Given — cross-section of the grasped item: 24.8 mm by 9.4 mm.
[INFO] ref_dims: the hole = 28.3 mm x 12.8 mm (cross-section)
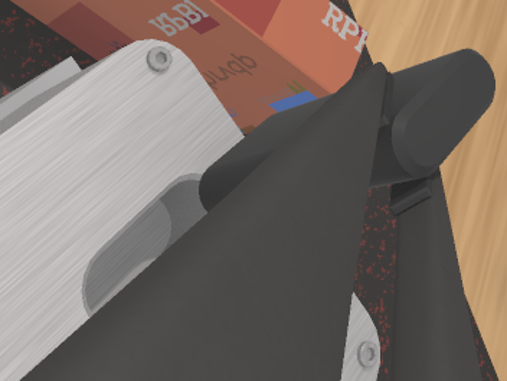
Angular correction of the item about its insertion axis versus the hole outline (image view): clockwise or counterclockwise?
counterclockwise
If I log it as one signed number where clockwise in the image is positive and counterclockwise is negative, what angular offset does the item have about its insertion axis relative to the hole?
4°
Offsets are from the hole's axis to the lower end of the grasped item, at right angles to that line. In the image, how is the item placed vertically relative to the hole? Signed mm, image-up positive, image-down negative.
+10.5 mm
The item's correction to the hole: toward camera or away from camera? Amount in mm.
Toward camera, 15.2 mm.
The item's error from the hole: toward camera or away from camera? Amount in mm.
Away from camera, 15.2 mm.
